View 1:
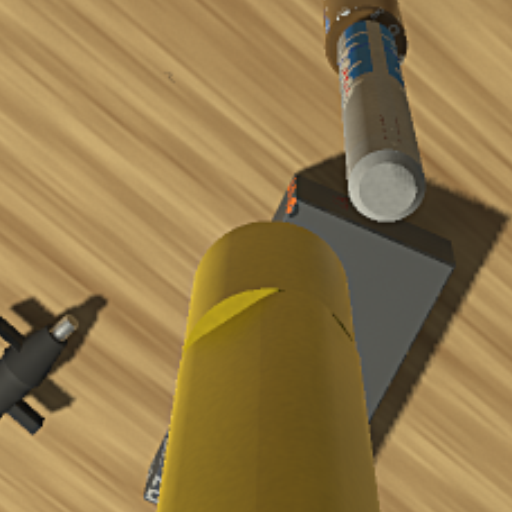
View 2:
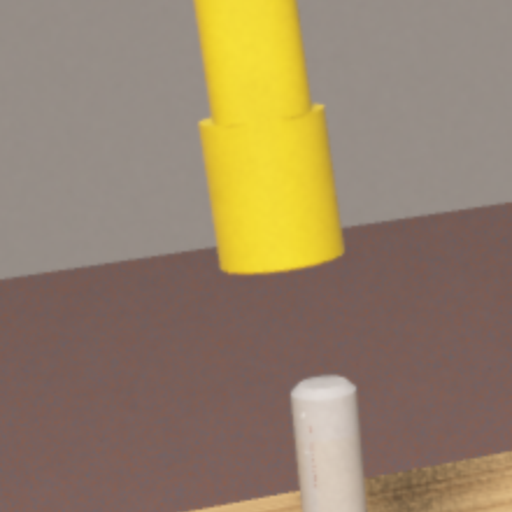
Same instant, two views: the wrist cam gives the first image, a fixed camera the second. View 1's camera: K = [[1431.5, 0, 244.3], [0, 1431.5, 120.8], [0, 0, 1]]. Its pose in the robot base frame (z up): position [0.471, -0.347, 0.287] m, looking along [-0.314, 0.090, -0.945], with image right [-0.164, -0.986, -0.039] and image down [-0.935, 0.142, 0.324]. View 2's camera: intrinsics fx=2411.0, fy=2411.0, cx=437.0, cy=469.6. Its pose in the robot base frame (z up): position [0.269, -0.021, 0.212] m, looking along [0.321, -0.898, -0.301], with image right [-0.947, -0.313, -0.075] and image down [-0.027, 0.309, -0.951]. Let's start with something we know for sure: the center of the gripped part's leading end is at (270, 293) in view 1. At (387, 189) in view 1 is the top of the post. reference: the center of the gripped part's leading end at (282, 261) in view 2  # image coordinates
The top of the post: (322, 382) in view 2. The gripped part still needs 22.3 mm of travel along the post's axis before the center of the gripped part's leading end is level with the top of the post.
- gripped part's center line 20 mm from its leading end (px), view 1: (269, 367)
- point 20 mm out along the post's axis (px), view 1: (397, 254)
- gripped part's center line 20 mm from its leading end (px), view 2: (262, 121)
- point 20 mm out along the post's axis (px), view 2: (310, 252)
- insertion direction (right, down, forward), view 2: [0.08, 0.95, 0.30]
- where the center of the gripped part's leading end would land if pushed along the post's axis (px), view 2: (297, 411)
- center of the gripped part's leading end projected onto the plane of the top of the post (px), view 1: (274, 218)

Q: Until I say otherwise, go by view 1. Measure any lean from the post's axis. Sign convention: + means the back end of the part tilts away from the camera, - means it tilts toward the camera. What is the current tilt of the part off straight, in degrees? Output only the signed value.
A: -3.8

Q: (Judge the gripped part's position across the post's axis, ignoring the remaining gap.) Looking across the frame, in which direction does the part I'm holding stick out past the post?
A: To the left.

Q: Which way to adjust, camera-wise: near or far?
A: Near.

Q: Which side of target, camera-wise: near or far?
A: Far.

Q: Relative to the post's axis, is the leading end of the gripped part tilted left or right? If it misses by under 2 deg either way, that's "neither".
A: neither

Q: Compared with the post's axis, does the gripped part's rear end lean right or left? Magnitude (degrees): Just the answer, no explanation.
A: 1.2 deg right
